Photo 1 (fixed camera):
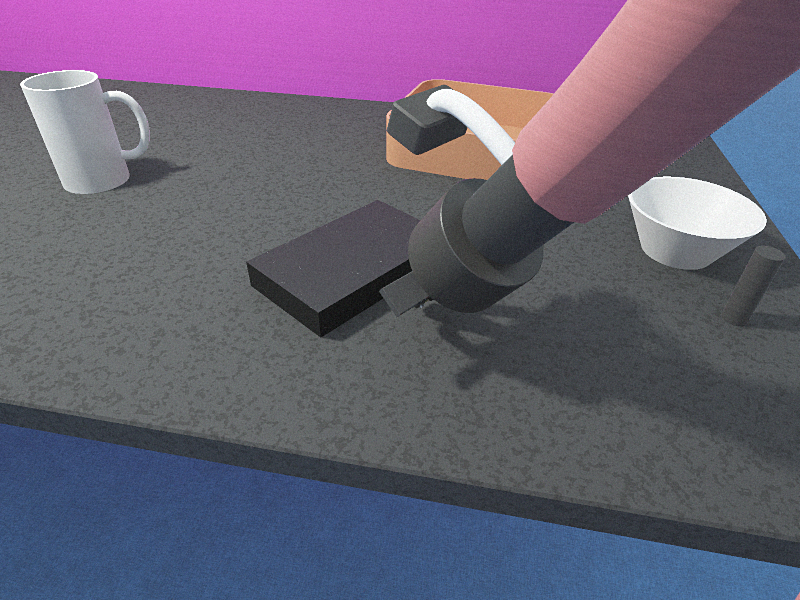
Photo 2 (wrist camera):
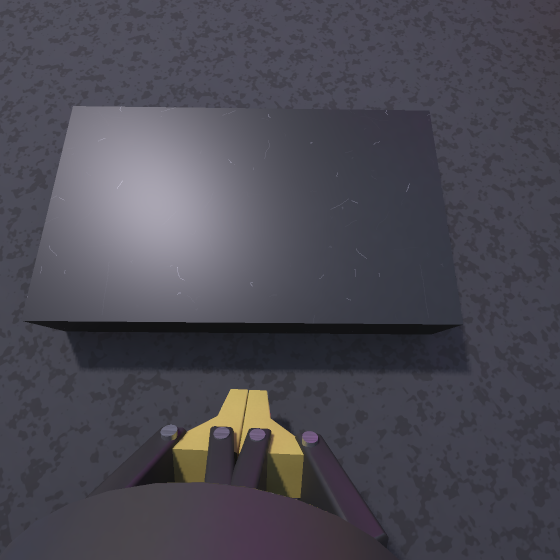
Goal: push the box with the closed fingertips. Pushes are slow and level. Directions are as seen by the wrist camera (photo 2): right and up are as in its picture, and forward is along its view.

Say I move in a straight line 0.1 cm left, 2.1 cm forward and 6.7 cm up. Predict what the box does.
It slides along with almost no turn.

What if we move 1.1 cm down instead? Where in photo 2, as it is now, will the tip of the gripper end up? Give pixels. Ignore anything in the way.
(248, 439)

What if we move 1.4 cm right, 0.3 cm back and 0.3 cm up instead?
(285, 402)
